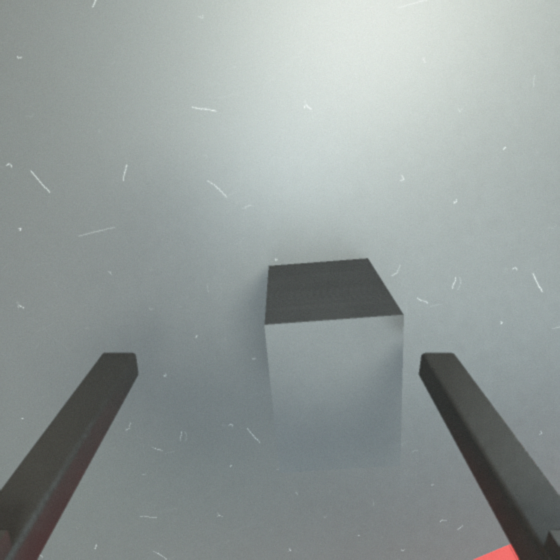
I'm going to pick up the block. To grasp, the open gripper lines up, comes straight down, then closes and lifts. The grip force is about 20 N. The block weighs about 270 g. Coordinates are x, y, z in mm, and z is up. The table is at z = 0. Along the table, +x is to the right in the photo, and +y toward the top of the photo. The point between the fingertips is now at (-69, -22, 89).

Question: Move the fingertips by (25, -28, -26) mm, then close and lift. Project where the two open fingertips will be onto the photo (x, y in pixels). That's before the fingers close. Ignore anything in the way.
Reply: (221, 386) and (450, 387)

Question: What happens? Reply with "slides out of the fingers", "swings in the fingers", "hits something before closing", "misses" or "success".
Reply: success
